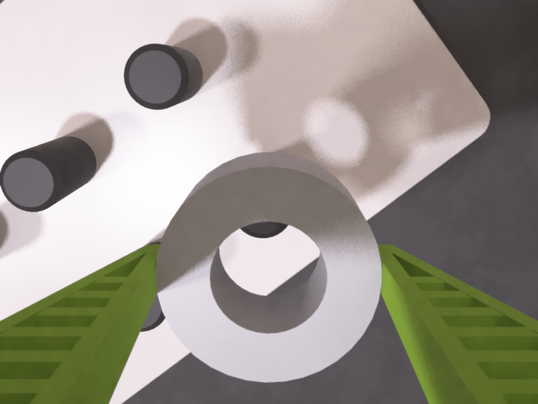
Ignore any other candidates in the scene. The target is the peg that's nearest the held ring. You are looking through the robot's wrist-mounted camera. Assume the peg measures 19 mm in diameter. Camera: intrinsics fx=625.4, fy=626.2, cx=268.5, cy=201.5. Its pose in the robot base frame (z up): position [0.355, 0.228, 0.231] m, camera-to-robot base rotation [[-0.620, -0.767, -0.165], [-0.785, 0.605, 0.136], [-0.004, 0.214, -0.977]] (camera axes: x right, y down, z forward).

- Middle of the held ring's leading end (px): (269, 248)
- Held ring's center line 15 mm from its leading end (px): (268, 268)
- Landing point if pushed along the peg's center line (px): (270, 209)
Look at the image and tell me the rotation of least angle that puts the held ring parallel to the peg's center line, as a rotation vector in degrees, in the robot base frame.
[0, 0, 0]
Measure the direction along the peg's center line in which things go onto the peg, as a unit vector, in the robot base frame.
[0.00, 0.00, -1.00]
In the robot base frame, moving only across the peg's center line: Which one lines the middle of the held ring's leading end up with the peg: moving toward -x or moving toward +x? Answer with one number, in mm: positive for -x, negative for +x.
-1.4
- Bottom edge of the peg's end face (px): (262, 233)
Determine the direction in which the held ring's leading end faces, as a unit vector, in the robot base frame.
[0.00, -0.01, -1.00]
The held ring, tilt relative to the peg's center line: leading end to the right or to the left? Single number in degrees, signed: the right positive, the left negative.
0
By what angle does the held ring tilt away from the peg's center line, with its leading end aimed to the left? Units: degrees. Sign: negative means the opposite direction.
0
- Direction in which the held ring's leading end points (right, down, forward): [0.01, -0.21, 0.98]
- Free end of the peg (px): (262, 209)
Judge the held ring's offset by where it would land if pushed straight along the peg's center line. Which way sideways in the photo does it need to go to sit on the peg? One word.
left
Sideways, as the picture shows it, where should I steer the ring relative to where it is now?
Further left
